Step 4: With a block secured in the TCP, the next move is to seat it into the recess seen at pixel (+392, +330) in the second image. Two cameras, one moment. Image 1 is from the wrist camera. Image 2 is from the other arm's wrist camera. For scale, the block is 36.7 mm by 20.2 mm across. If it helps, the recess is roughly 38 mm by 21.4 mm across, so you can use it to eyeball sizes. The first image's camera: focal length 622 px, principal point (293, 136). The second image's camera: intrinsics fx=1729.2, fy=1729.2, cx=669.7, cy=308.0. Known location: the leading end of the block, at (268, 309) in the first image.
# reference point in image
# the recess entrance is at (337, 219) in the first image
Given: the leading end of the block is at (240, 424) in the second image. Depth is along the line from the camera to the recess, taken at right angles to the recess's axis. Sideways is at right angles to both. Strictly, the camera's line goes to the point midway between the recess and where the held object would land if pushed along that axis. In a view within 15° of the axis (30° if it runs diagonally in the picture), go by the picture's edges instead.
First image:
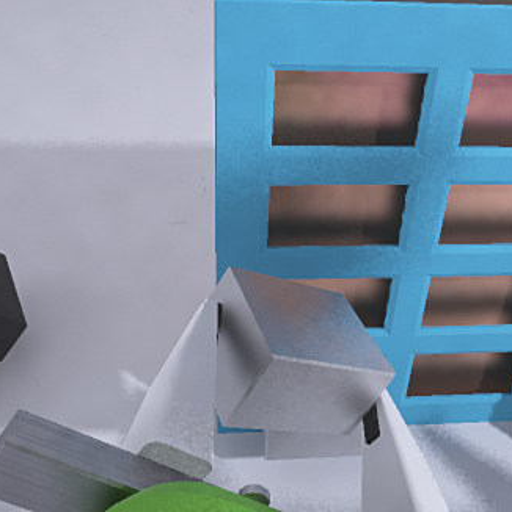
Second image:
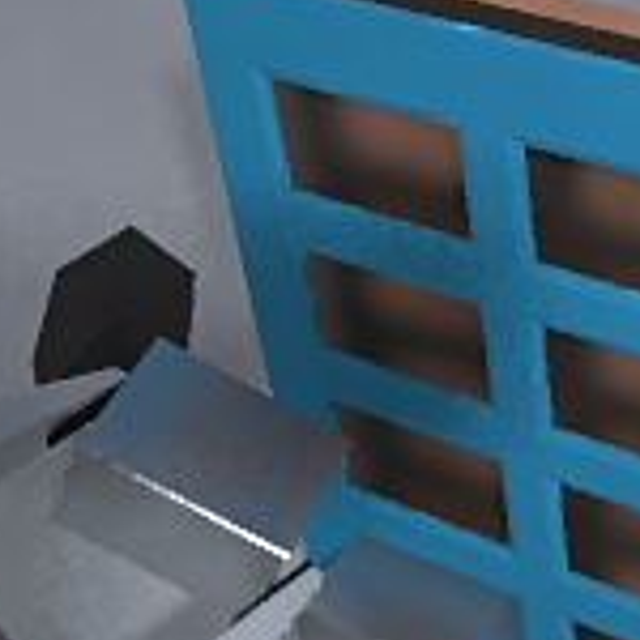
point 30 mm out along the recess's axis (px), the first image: (356, 296)
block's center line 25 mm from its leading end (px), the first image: (308, 386)
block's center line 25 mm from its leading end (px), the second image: (176, 523)
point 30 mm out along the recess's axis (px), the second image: (275, 430)
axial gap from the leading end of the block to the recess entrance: 20.1 mm
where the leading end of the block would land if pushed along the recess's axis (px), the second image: (315, 361)
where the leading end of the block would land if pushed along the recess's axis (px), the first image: (264, 258)
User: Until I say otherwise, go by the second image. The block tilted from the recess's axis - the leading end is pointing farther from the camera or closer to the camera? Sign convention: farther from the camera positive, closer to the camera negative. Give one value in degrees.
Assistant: 12
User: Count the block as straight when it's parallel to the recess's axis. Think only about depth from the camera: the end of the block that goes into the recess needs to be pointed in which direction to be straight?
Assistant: Toward the camera
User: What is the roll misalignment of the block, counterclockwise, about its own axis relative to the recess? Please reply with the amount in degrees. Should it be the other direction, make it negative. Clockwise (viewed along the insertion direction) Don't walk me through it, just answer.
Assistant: -31
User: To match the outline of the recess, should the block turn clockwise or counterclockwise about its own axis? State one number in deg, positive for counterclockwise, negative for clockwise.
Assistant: 31
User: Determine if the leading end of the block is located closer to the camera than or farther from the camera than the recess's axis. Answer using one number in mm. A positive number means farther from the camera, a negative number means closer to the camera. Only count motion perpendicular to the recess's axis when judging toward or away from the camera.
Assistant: 23.3
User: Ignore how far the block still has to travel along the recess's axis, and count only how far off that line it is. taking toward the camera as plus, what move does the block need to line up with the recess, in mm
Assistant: +23.3 mm
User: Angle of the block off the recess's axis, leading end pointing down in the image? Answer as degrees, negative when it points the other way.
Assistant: -13
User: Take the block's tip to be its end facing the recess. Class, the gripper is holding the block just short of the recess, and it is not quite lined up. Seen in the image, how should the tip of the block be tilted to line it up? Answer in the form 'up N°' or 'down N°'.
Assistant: down 13°
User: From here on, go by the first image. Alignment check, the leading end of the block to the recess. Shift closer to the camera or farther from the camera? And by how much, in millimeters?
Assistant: closer, 9.5 mm
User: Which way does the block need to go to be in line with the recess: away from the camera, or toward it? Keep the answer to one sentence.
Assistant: It needs to go toward the camera.
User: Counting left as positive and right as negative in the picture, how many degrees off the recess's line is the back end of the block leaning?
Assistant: -17°
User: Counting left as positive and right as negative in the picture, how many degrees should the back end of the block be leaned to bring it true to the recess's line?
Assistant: 17°
